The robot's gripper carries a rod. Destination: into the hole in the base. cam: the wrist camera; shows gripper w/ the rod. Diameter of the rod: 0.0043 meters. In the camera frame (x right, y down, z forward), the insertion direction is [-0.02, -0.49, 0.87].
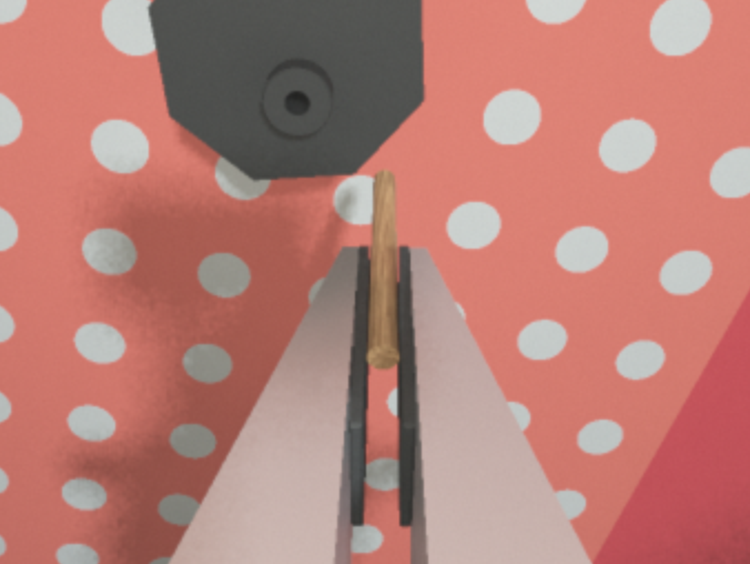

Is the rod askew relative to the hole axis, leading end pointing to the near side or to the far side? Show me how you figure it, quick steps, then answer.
If it were straight, the rod would be seen about 24° from end-on
It's seen about 26° from end-on
Its tail end leans 26 - 24 = 2° to the far side, so its leading end points to the near side
So: near side
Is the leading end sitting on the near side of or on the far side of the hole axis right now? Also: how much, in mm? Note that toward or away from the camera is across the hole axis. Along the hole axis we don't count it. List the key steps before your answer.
Leading end at (384, 179), hole at (297, 103)
Gap along the axis ≈ 2.0 mm
Pushed straight in, it lands at (384, 175)
Its miss has a component of 66.9 px to the far side
Scale that way ≈ 4.92 px/mm
Offset = 66.9 / 4.92 = 13.6 mm
So: far side, 13.6 mm
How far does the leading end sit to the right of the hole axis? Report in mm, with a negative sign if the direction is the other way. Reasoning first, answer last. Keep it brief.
Leading end at (384, 179), hole at (297, 103)
Gap along the axis ≈ 2.0 mm
Pushed straight in, it lands at (384, 175)
Its miss has a component of 90.4 px right
Scale that way ≈ 5.23 px/mm
Offset = 90.4 / 5.23 = 17.3 mm
So: 17.3
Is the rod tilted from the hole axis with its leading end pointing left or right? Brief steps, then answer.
Leading end at (384, 179)
50 mm back along its center line: (383, 336)
If it were straight, that would be at (395, 328)
The difference has a component of 11.4 px left
At about 7.25 px/mm, that's 11.4 / 7.25 = 1.6 mm
Its tail end leans asin(1.6 / 50) = 2° that way, so its leading end points right
So: right
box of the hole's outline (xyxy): [284, 91, 309, 115]
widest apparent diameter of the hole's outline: 25 px
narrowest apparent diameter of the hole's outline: 24 px
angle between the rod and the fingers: 3 deg
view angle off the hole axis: 19 deg
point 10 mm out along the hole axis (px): (293, 122)
